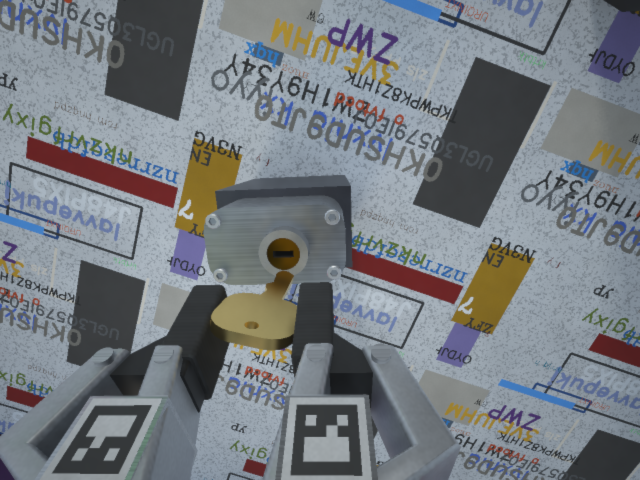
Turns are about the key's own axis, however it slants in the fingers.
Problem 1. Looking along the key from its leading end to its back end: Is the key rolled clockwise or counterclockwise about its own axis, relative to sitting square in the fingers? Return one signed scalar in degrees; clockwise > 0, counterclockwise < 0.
-13
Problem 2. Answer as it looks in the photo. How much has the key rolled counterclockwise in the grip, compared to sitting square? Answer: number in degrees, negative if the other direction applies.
-13
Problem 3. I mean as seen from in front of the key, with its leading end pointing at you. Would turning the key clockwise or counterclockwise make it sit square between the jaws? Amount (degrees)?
13° clockwise
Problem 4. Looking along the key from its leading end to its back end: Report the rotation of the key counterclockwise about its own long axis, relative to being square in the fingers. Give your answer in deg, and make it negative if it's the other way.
13
